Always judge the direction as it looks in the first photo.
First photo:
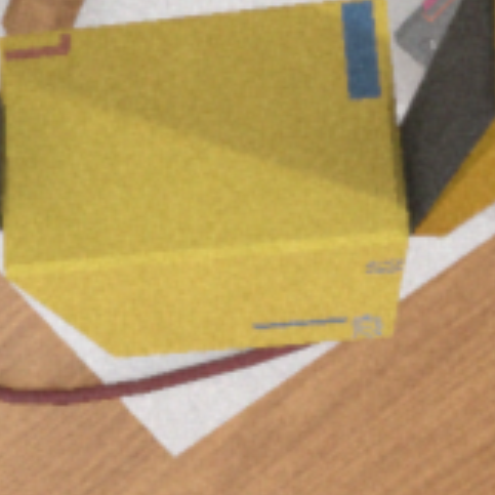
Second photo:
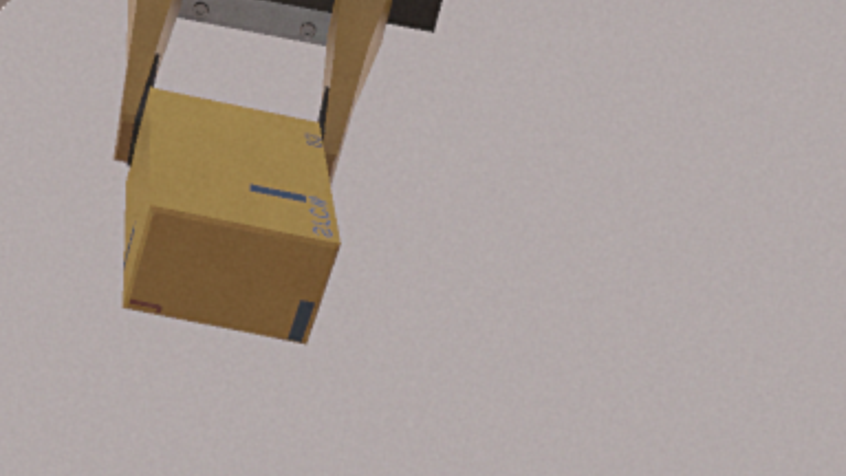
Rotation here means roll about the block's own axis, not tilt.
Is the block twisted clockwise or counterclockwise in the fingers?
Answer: Counterclockwise
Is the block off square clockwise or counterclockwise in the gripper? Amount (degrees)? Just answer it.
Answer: Counterclockwise, 4 degrees
